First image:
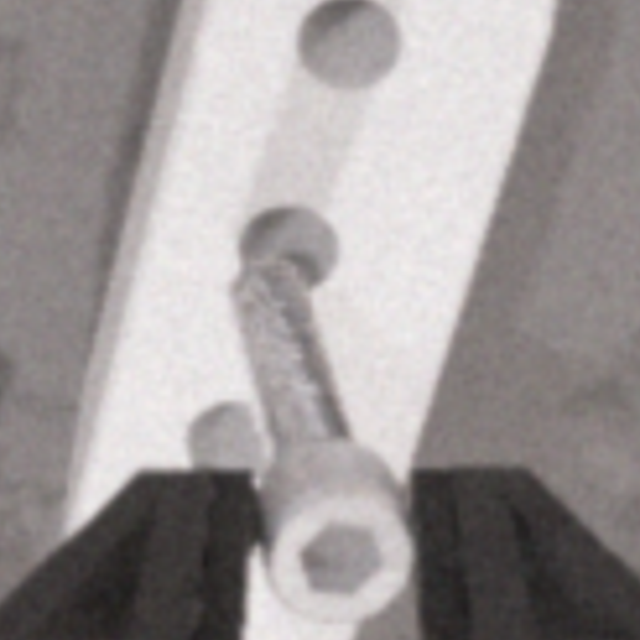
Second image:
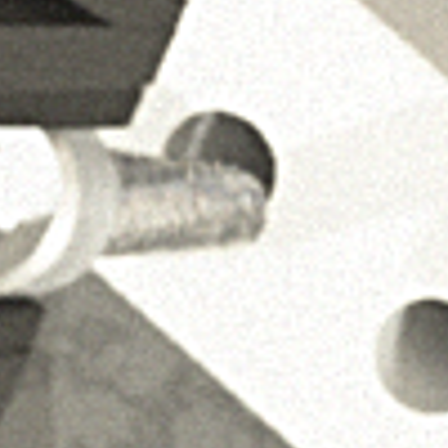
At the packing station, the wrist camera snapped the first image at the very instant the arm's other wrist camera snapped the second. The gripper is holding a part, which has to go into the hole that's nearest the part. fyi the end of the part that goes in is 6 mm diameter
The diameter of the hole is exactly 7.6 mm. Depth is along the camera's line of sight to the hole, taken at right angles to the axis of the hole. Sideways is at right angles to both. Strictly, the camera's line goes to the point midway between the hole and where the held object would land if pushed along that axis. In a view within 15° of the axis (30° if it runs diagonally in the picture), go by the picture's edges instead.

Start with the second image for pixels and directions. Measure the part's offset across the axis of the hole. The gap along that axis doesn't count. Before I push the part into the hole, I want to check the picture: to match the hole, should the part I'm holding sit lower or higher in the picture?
higher
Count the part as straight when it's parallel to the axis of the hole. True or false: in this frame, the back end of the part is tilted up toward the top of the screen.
True
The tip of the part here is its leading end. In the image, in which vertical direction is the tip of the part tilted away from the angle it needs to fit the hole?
Down
